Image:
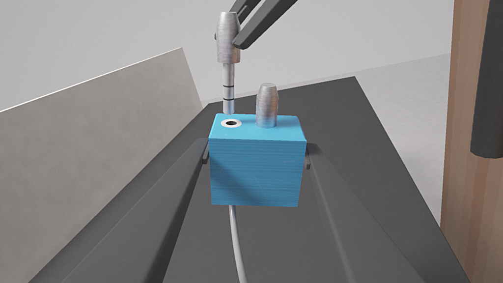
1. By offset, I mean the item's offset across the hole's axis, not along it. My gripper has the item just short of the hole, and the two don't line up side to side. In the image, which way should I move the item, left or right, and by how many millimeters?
Right, 1.5 mm
